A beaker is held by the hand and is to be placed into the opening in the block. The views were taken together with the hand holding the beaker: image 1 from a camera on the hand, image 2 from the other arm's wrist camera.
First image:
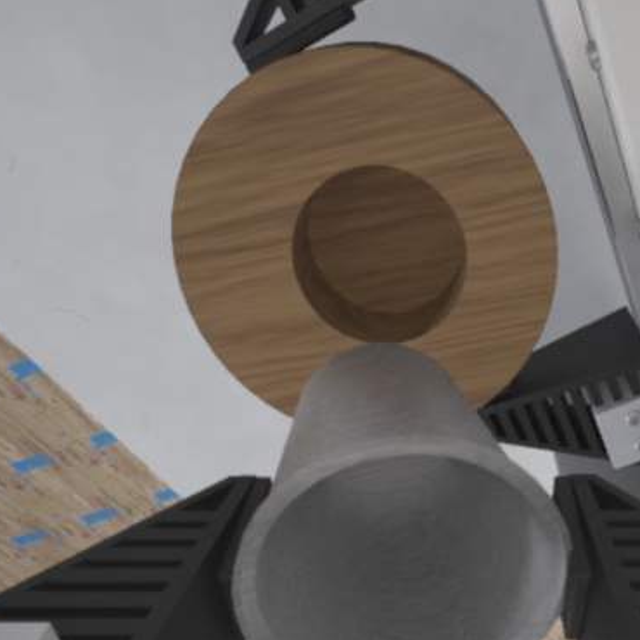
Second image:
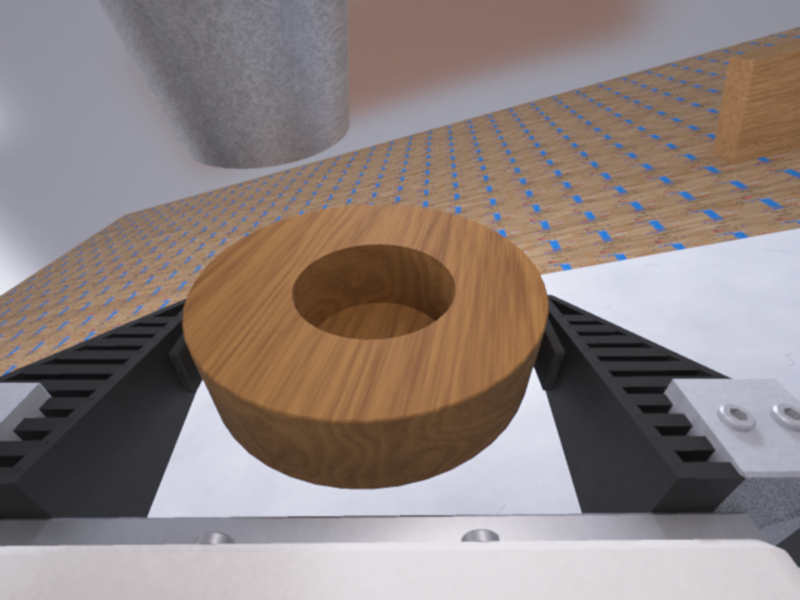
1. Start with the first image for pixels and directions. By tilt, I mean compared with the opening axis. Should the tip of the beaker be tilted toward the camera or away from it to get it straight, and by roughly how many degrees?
Toward the camera, 4.8°

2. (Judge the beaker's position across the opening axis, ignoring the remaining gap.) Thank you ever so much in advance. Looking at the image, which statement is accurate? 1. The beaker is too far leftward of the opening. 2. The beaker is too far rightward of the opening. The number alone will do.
2

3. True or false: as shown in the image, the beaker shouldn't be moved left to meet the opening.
False

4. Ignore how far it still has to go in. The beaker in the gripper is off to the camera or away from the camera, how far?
Away from the camera, 19.9 mm.

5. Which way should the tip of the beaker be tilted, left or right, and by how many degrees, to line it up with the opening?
Right, 7.8 degrees

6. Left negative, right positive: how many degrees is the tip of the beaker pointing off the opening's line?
-7.8°

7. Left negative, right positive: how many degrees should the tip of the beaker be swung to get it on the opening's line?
7.8°
